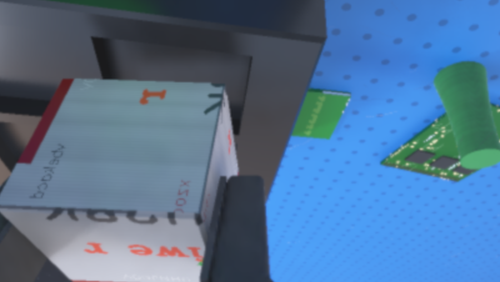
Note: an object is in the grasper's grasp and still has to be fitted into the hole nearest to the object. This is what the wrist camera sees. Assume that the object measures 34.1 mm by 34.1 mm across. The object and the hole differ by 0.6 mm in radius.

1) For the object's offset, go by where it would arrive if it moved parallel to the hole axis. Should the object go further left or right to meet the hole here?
right
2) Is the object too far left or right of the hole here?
left
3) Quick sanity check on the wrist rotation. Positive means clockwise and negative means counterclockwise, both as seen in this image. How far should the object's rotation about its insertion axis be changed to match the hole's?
10°
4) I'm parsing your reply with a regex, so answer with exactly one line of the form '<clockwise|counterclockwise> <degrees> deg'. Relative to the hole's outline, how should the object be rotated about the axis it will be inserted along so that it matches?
clockwise 10 deg
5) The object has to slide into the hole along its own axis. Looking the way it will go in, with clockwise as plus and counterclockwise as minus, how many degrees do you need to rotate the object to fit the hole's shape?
+10°
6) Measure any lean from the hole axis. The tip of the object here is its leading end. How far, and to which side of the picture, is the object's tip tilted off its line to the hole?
5° to the right
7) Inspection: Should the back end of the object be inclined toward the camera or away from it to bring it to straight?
The back end should be inclined 6° away from the camera.
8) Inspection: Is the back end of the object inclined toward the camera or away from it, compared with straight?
The back end is inclined 6° toward the camera.
